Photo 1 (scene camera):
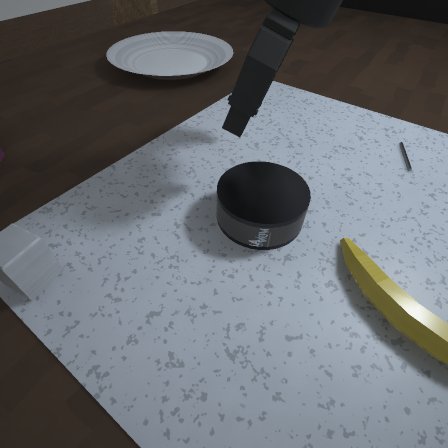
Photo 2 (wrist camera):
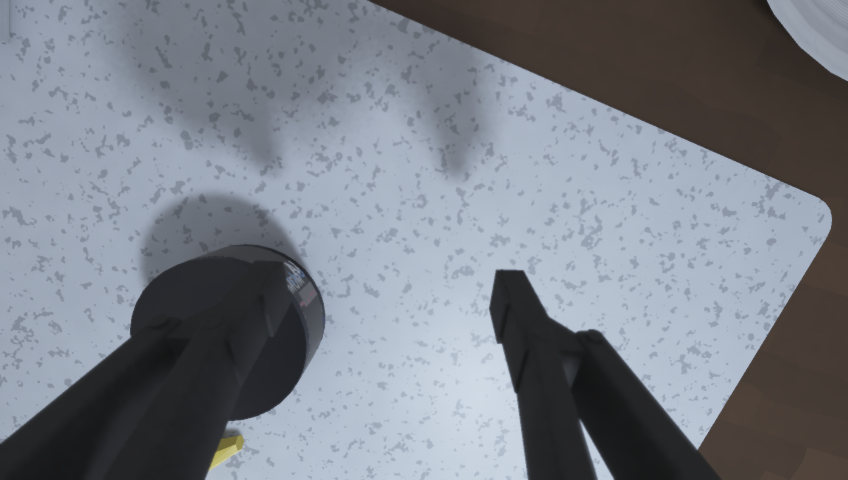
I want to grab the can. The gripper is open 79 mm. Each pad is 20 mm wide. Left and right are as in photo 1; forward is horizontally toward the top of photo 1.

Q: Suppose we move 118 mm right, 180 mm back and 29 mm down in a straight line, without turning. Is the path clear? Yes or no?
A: Yes
